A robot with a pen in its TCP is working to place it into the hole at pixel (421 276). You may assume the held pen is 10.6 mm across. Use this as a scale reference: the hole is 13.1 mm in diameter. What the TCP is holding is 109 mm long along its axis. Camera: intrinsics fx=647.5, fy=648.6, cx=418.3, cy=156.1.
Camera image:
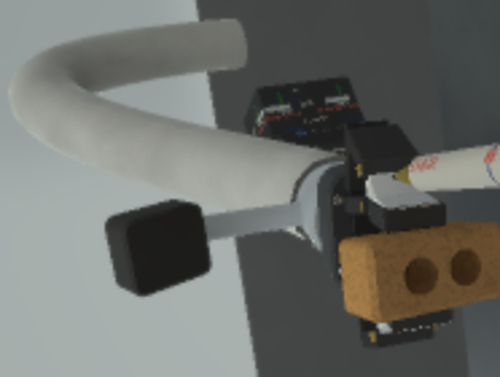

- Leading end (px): (392, 176)
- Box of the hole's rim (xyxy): [404, 256, 438, 295]
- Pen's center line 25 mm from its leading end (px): (429, 172)
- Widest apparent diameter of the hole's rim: 39 px
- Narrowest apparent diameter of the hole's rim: 33 px
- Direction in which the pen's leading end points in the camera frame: [-0.47, 0.07, 0.88]
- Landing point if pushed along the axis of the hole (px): (386, 177)

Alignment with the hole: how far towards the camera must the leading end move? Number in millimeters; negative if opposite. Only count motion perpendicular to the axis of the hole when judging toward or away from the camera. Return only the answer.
-15

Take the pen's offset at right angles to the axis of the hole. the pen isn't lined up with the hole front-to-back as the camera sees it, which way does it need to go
back, away from the camera

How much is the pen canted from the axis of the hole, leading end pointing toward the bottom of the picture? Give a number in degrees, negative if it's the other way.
0

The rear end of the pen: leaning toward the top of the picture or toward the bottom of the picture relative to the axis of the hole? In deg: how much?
0 degrees
